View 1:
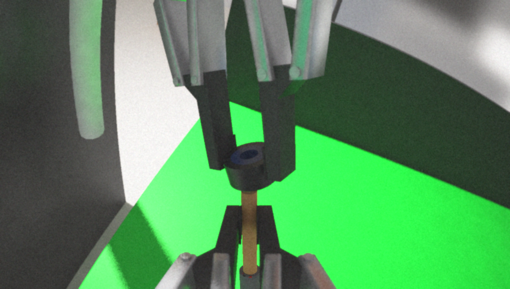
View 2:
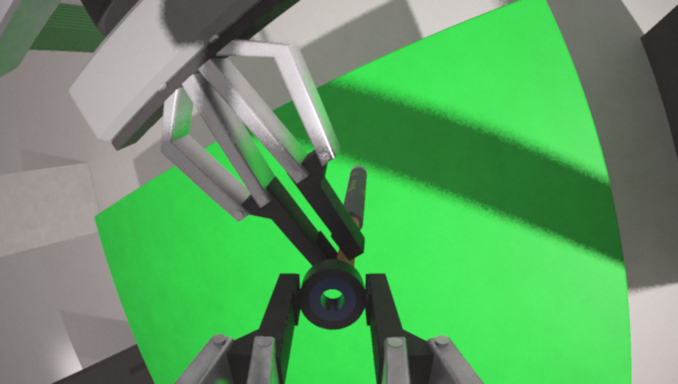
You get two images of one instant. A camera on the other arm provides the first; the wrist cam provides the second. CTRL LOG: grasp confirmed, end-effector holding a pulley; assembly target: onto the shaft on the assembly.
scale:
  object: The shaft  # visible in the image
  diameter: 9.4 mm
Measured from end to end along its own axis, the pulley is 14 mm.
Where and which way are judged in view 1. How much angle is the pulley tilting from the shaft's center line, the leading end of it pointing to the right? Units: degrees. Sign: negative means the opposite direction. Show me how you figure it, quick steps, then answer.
Leading end at (254, 176)
10 mm back along its center line: (250, 161)
If it were straight, that would be at (254, 159)
The difference has a component of 4.0 px to the left
At about 1.91 px/mm, that's 4.0 / 1.91 = 2.1 mm
Its back end leans asin(2.1 / 10) = 12° that way, so its leading end points to the right
Answer: 12
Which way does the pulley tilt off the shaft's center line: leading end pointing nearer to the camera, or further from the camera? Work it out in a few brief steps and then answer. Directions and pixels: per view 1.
Leading end at (254, 176)
10 mm back along its center line: (250, 161)
If it were straight, that would be at (254, 159)
The difference has a component of 1.0 px nearer to the camera
At about 0.69 px/mm, that's 1.0 / 0.69 = 1.4 mm
Its back end leans asin(1.4 / 10) = 8° that way, so its leading end points further from the camera
Answer: Further
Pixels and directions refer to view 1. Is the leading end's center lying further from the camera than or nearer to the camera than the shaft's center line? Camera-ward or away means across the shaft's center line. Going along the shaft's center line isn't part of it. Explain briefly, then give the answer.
View 1: leading end at (254, 176), shaft at (249, 190)
View 2: leading end at (332, 288), shaft at (343, 277)
Let g be the gap along the axis, d the offset away from view 1's camera, and s the offset to the right in view 1
s ≈ 3.1 mm
In view 1 it looks 7.3 mm out along the axis: 0.89 g + 0.46 d - 0.01 s = 7.3
In view 2 it looks -3.8 mm across the axis (right is positive): 0.68 d - 0.74 s = -3.8
Solving: g = 9.4 mm, d = -2.2 mm
Answer: Nearer
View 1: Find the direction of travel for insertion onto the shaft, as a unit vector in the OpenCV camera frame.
[0.00, 0.95, 0.30]
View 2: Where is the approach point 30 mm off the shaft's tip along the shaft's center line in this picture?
(337, 317)
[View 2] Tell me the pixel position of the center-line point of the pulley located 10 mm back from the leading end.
(332, 296)
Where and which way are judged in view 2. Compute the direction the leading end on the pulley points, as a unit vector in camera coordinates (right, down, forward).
[0.00, -0.11, 0.99]
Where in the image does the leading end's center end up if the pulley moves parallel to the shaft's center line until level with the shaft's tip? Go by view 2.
(335, 277)
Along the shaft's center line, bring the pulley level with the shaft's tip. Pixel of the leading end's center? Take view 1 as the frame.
(254, 192)
